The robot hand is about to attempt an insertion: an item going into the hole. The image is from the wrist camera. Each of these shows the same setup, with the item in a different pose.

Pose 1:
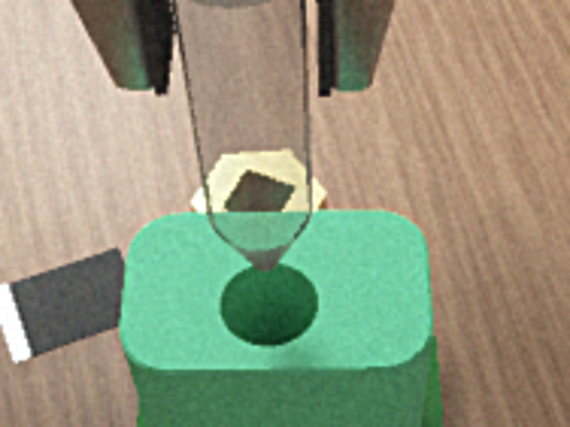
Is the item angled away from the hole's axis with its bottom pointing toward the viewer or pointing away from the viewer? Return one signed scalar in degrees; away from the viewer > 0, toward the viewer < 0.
0
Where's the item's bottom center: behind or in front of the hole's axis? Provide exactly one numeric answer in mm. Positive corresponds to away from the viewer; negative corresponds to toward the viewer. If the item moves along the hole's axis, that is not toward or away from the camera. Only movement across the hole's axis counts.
2
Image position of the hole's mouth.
(269, 303)
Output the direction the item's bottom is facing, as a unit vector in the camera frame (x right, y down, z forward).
[0.00, 0.52, 0.85]

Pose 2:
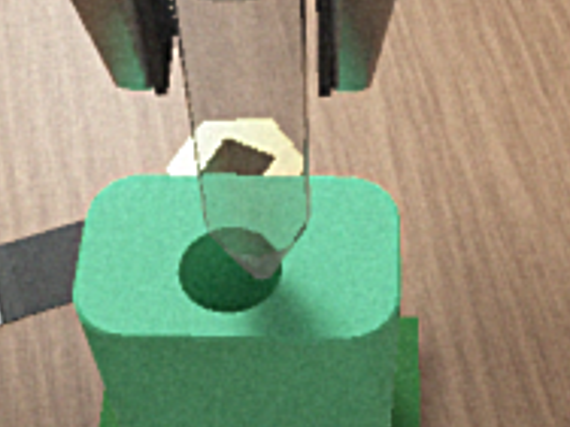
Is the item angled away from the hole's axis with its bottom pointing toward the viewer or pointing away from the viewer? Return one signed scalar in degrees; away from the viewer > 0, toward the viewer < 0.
-2
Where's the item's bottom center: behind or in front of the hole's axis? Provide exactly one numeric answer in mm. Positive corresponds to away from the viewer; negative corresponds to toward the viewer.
-1
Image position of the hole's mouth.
(230, 269)
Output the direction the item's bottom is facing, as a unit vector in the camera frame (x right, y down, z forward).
[-0.01, 0.56, 0.83]

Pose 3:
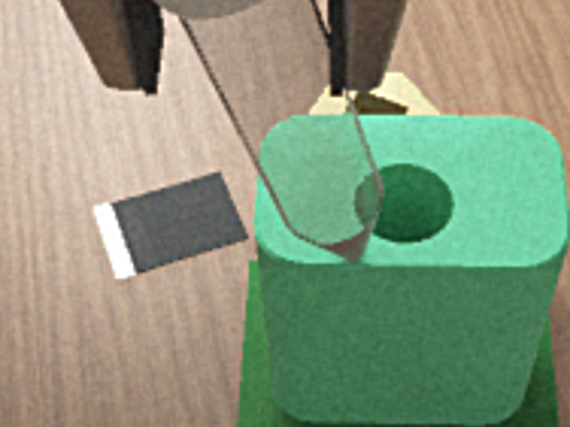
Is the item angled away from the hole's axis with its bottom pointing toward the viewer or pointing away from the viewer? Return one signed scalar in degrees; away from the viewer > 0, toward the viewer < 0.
2
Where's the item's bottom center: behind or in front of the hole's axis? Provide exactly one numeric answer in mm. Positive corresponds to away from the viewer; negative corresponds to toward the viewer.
-12
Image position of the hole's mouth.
(403, 202)
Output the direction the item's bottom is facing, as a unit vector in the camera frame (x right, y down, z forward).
[0.24, 0.49, 0.84]

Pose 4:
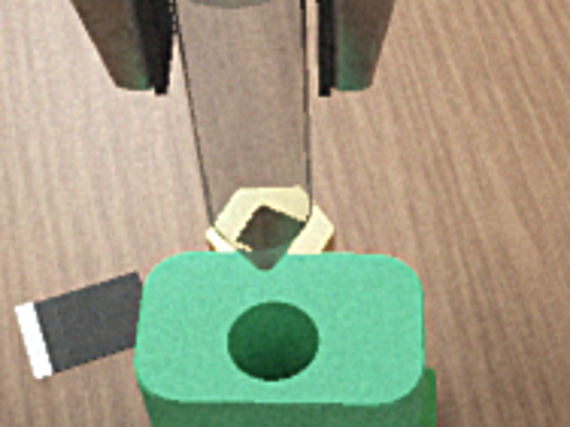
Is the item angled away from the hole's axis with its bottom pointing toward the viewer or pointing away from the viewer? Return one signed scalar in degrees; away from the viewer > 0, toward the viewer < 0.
0
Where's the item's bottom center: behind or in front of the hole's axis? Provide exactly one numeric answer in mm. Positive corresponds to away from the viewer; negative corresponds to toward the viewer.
0
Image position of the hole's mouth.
(273, 340)
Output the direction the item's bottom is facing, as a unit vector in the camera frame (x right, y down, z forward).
[0.00, 0.52, 0.85]

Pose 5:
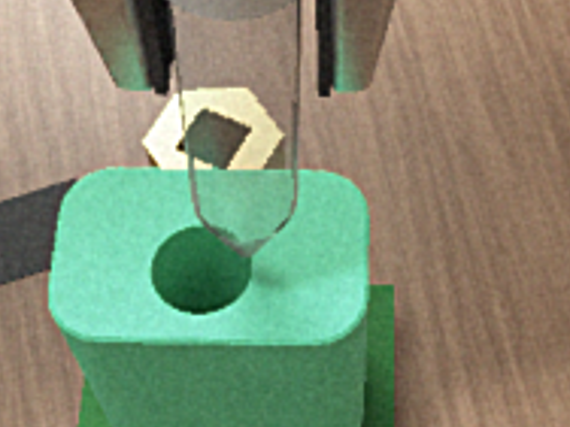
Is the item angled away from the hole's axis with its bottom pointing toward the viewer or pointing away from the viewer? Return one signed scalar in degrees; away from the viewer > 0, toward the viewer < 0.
-2
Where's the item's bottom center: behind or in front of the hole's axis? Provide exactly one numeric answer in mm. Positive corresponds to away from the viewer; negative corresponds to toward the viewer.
1
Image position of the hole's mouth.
(201, 268)
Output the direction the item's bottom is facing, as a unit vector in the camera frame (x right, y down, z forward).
[-0.05, 0.47, 0.88]

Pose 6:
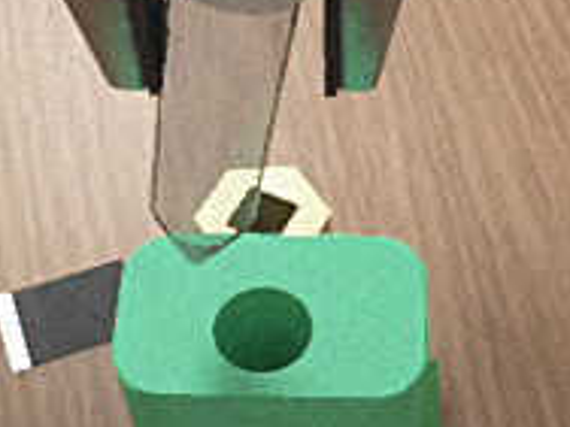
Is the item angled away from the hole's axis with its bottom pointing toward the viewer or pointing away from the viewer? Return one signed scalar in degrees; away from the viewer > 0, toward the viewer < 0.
3
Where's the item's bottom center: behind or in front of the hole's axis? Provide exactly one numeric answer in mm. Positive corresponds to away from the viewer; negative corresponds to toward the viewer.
10
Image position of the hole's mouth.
(263, 328)
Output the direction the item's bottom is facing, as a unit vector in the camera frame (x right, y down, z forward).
[-0.19, 0.50, 0.84]

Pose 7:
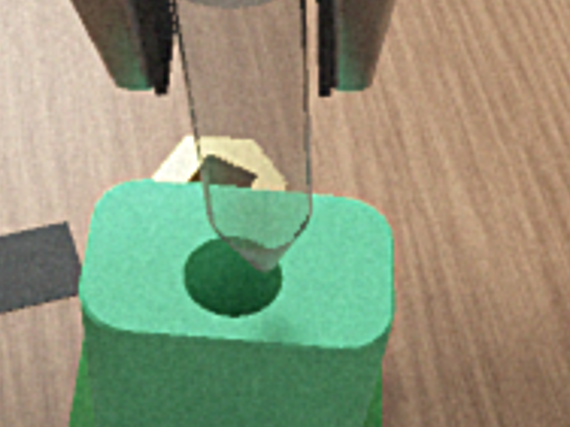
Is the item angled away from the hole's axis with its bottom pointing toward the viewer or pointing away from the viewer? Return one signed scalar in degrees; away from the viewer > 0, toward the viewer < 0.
2
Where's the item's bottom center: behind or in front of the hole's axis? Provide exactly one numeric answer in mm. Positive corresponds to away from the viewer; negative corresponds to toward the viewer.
-2
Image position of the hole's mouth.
(233, 275)
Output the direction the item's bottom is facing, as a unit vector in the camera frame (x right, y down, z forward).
[0.00, 0.52, 0.85]
